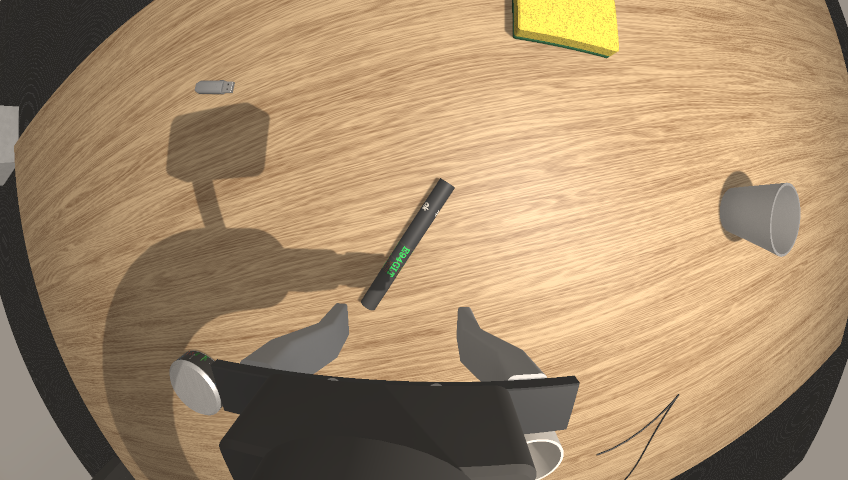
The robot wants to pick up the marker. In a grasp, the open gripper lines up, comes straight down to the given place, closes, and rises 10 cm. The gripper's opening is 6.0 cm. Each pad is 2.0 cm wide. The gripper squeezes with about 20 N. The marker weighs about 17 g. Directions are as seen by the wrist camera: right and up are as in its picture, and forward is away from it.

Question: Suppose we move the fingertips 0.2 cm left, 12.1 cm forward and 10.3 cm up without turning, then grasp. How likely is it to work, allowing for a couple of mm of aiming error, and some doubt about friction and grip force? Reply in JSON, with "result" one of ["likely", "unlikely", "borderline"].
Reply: {"result": "unlikely"}

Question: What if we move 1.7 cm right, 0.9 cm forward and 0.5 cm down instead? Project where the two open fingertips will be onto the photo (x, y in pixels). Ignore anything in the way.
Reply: [380, 325] and [484, 327]

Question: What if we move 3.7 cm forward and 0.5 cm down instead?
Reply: [360, 314] and [451, 317]
